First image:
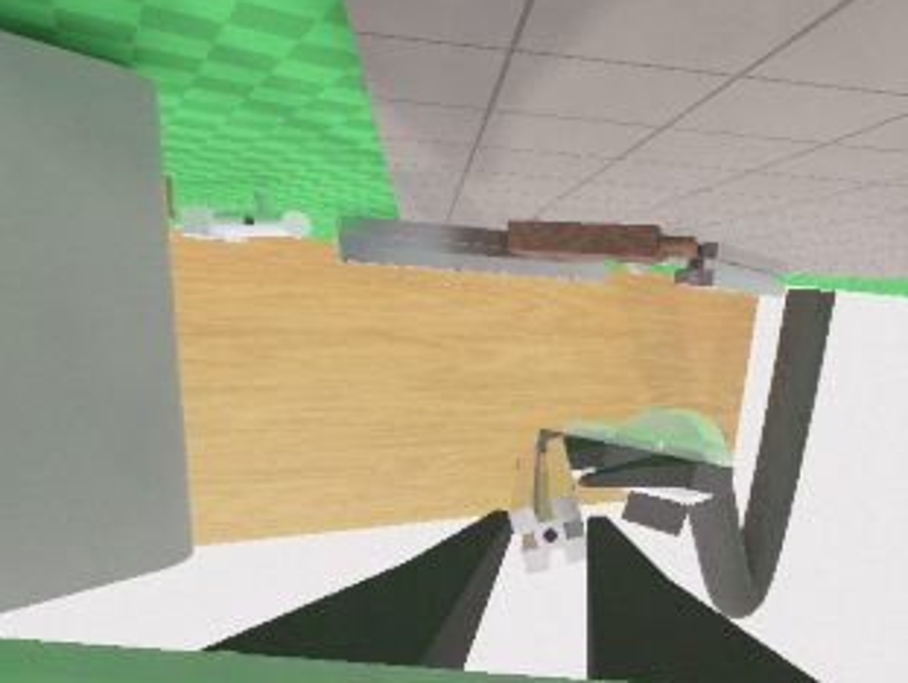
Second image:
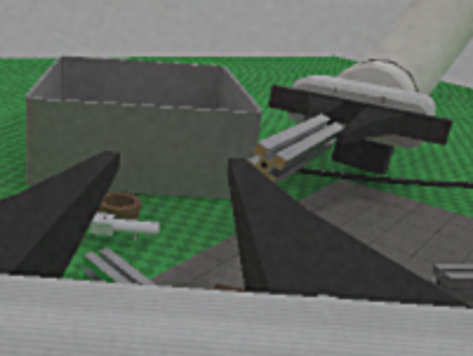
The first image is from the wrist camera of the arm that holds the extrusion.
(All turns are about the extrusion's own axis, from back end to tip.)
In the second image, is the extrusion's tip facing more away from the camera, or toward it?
toward

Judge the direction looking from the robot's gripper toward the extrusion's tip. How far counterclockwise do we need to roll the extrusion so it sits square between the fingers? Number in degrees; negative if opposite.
-18
